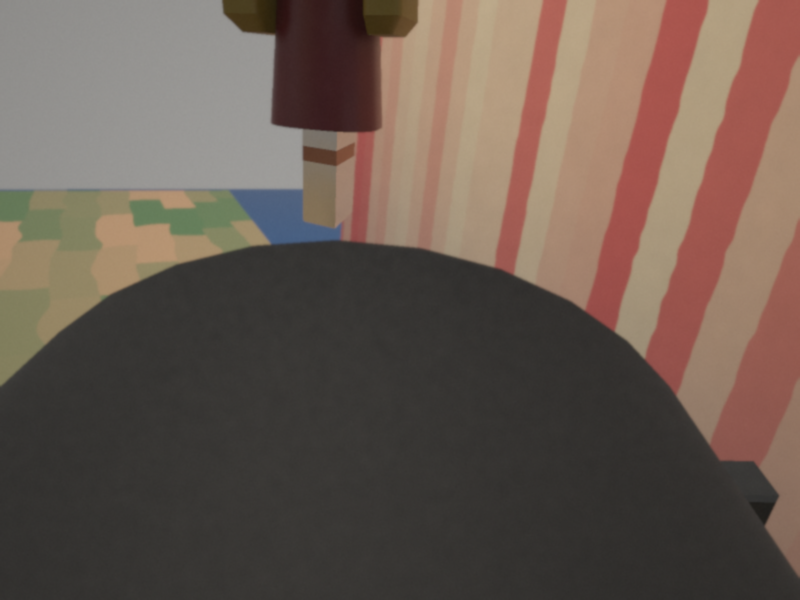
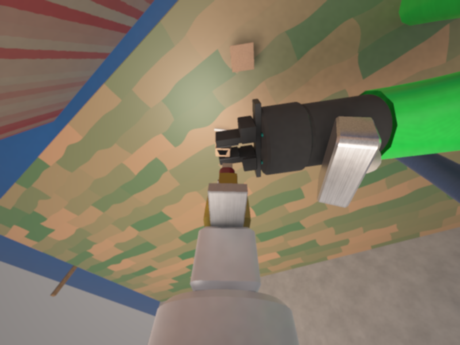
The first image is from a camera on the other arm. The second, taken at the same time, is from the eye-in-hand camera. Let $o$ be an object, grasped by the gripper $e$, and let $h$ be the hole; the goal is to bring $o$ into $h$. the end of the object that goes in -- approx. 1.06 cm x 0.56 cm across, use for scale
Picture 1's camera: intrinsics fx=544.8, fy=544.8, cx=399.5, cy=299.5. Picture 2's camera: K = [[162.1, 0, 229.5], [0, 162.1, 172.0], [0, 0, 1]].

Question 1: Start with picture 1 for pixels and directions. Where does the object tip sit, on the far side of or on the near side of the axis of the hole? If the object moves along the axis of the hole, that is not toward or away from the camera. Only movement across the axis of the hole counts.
Near side
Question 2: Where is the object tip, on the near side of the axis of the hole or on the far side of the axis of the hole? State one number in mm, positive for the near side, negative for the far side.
4.2
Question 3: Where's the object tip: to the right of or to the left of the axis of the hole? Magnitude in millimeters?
Left, 8.1 mm
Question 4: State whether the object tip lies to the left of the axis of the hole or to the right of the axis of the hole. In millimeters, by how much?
Left, 8.1 mm
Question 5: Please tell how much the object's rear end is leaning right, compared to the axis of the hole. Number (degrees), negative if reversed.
2
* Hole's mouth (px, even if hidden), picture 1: (377, 288)
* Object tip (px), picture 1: (326, 218)
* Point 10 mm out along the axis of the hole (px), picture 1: (377, 233)
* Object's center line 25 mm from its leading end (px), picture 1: (329, 42)
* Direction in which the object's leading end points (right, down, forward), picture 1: [-0.07, 0.92, 0.40]
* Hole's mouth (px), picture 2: (222, 152)
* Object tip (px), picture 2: (227, 165)
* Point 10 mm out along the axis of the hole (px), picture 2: (222, 157)
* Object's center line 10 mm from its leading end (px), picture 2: (227, 171)
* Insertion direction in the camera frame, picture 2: [0.02, -0.64, 0.77]
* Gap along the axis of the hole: 13.6 mm
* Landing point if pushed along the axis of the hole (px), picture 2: (228, 157)
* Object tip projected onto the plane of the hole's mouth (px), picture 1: (329, 298)
